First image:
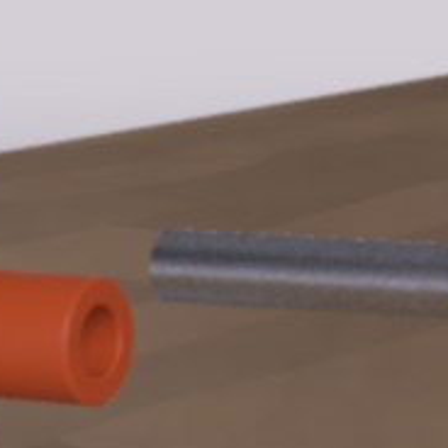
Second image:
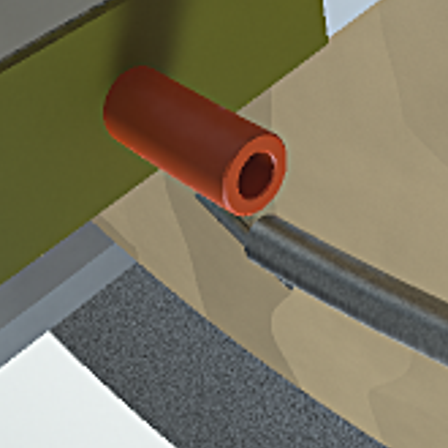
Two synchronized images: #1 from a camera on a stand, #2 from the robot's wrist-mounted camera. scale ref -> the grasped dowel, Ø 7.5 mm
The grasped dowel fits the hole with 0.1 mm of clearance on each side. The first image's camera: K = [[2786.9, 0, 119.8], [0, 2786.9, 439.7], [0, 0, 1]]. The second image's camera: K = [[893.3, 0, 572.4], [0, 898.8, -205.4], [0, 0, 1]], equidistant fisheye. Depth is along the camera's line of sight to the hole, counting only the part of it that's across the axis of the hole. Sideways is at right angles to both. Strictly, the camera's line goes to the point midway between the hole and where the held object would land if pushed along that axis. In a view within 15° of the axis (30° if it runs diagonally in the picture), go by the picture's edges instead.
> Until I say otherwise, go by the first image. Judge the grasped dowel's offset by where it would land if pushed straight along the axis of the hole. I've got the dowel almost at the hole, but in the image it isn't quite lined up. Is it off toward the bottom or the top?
top
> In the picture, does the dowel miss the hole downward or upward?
It misses upward in the picture.
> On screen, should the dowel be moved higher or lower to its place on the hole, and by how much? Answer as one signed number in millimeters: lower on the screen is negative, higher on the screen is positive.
-8.4 mm
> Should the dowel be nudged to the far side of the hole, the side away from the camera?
Yes
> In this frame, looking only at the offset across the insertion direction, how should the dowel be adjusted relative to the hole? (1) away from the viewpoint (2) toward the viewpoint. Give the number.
1
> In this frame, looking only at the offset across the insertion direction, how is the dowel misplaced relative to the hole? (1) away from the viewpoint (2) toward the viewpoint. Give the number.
2
